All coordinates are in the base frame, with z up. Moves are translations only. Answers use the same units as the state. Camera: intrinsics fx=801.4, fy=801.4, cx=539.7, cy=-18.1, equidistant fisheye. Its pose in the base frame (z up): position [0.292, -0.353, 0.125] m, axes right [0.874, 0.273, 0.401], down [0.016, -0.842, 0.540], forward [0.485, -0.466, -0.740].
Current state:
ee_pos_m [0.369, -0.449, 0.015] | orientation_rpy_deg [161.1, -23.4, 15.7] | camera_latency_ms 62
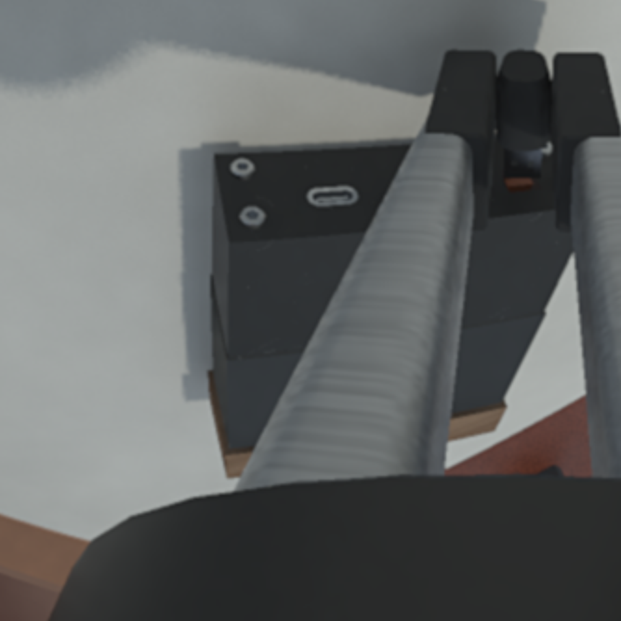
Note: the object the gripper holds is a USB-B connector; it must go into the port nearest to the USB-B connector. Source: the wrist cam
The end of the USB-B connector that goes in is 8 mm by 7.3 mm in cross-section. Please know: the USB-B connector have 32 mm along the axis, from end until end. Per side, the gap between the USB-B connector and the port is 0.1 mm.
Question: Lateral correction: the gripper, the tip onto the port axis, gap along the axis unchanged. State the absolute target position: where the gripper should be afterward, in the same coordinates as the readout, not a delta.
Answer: [0.369, -0.449, 0.016]
